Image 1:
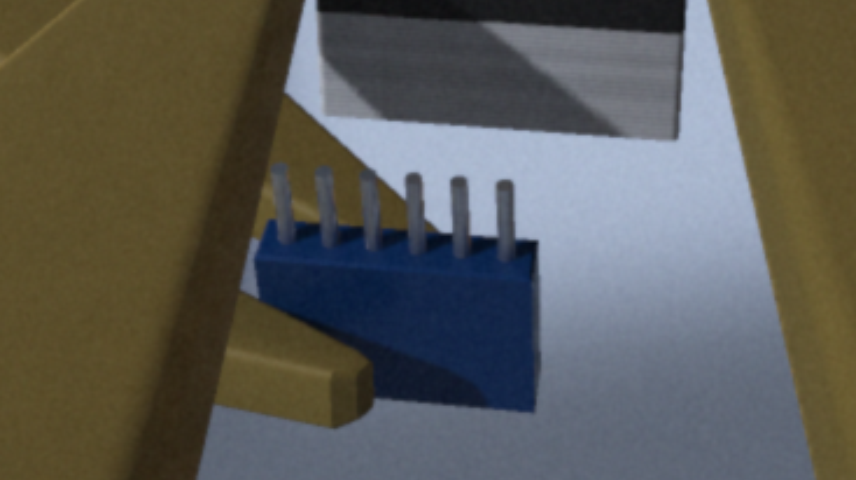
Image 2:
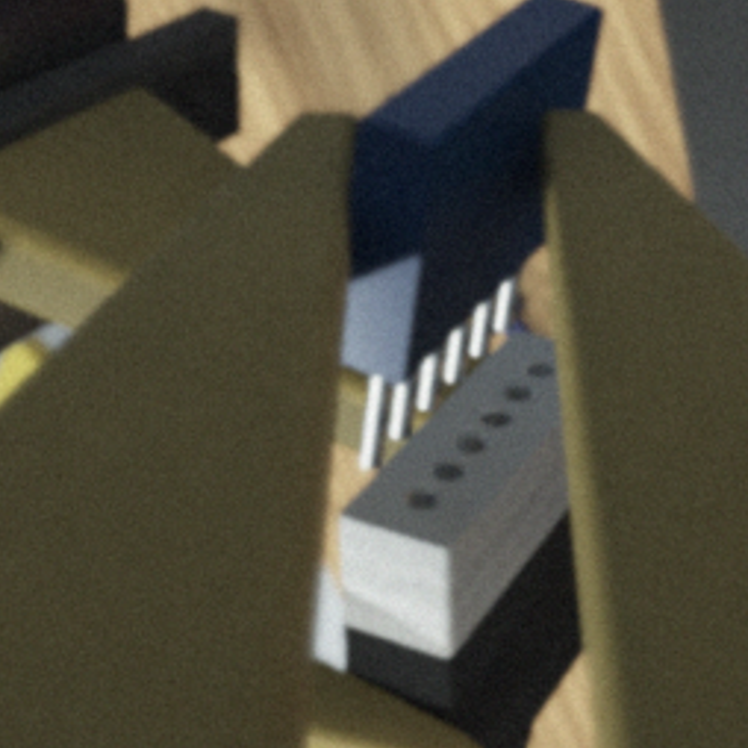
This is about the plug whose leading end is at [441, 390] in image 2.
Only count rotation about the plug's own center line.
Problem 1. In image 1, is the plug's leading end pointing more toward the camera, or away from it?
toward
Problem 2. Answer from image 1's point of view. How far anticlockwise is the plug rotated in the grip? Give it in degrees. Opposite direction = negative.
27
